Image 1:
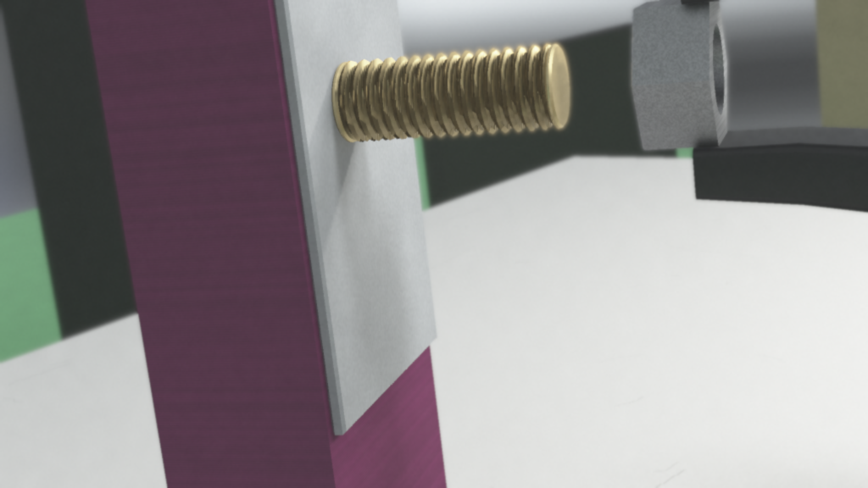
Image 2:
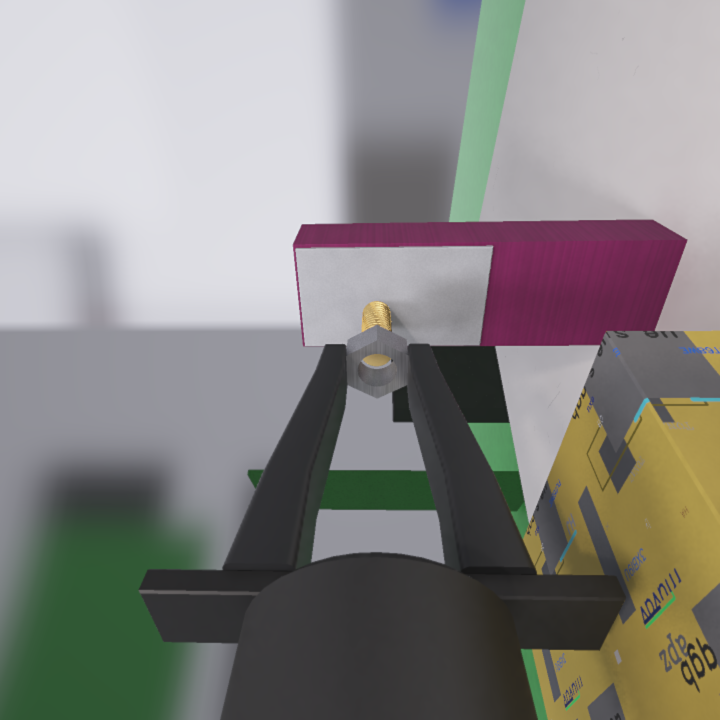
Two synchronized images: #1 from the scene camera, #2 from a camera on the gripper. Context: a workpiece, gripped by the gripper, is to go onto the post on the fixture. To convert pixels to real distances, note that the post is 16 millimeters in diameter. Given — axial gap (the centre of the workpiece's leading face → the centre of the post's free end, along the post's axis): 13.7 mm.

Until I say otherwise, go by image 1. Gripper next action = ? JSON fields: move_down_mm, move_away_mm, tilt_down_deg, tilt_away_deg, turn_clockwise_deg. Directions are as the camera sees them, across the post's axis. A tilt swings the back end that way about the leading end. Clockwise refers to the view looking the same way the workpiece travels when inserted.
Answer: {"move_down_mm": 0.8, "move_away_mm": -8.6, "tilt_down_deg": 0, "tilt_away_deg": 0, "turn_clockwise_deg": 0}
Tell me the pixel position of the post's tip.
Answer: (561, 85)
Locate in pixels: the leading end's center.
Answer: (643, 74)
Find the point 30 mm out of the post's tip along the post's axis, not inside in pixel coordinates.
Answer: (728, 72)
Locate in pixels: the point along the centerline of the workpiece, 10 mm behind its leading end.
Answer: (698, 70)
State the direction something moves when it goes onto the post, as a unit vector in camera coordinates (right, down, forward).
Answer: [-0.95, 0.04, 0.32]
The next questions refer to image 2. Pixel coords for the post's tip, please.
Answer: (376, 353)
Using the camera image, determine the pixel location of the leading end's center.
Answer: (377, 353)
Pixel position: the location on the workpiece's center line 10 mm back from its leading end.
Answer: (377, 365)
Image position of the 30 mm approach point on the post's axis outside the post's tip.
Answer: (376, 390)
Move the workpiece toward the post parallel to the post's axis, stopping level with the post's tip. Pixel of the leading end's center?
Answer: (376, 337)
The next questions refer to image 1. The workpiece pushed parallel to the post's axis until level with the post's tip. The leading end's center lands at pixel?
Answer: (571, 80)
